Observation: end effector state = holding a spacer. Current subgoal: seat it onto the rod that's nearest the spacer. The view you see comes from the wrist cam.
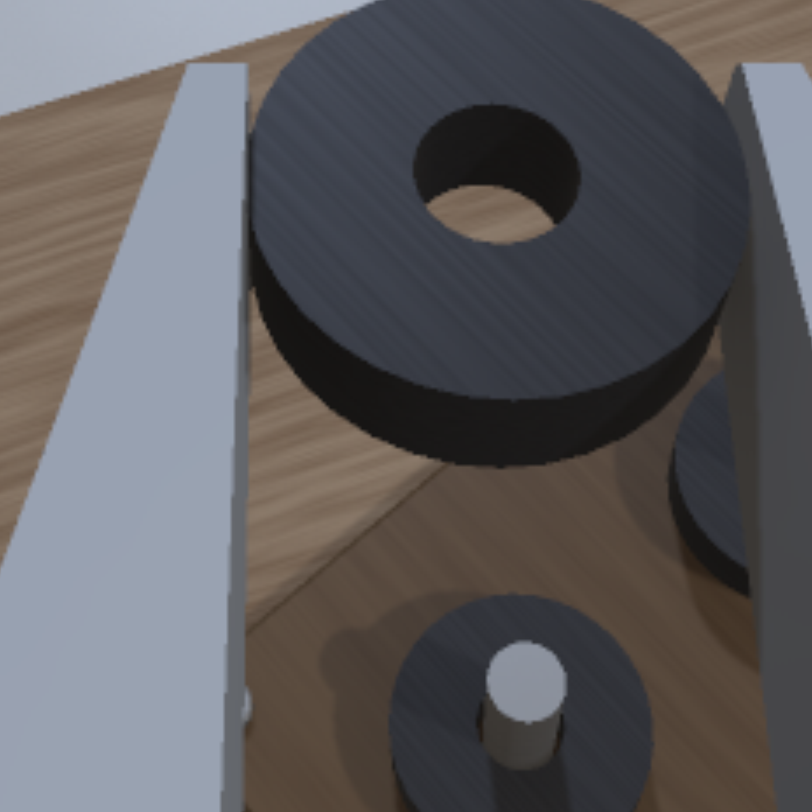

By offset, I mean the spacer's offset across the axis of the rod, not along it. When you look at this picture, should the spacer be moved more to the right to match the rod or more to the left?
right

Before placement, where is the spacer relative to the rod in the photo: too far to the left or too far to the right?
It's too far to the left.
